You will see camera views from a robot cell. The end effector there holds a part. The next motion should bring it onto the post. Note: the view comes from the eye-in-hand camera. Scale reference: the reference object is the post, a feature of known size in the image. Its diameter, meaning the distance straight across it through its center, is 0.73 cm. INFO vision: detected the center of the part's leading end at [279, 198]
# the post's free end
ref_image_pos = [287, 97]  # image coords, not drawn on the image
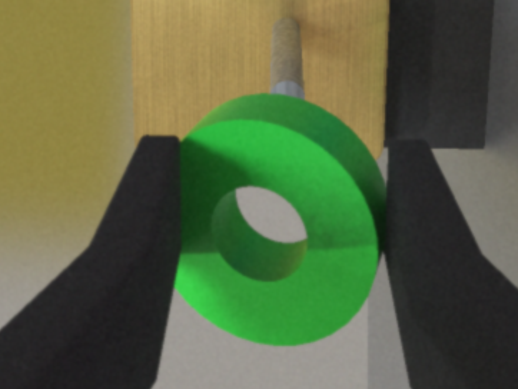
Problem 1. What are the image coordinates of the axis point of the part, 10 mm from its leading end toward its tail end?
[259, 232]

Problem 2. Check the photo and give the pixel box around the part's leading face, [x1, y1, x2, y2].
[178, 92, 389, 301]

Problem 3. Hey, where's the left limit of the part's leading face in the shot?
[178, 183]

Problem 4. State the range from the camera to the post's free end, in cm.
17.9 cm

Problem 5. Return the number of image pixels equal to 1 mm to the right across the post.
4.8

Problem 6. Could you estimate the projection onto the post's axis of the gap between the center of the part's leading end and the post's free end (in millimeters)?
45.7

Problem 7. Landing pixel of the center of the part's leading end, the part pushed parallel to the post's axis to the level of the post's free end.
[280, 77]

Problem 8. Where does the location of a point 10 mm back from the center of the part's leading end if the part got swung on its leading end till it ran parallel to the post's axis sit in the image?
[279, 237]

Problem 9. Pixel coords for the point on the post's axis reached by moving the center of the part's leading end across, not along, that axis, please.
[289, 224]

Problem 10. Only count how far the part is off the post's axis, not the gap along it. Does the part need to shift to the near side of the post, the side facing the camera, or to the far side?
far

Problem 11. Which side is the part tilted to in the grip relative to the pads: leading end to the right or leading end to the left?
right

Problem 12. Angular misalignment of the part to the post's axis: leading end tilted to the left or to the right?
right

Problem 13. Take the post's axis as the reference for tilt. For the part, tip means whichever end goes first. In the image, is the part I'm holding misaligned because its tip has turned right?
Yes

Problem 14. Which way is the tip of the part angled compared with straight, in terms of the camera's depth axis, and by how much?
Away from the camera, 3°

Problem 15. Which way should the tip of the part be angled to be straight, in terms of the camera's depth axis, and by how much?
Toward the camera, 3°
